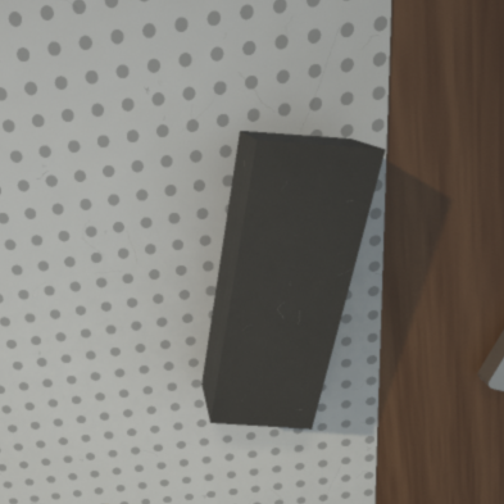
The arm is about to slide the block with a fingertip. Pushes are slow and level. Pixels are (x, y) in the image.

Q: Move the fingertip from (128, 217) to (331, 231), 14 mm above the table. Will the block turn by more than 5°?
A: Yes.
